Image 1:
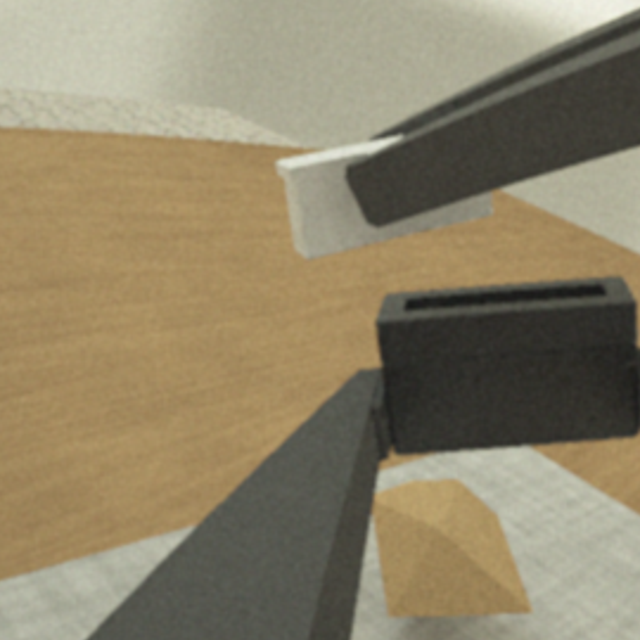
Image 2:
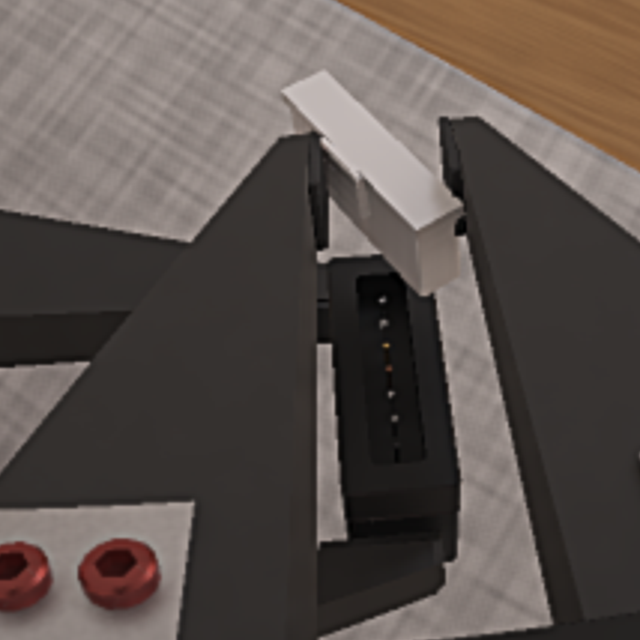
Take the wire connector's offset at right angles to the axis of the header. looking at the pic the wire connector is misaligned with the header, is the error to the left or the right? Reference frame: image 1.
to the left

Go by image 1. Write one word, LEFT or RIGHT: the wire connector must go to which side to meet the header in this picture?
RIGHT

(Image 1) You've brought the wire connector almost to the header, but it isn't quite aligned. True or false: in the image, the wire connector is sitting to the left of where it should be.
True

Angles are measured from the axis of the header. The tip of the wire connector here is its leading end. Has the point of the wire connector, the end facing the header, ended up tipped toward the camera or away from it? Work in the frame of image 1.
Away from it
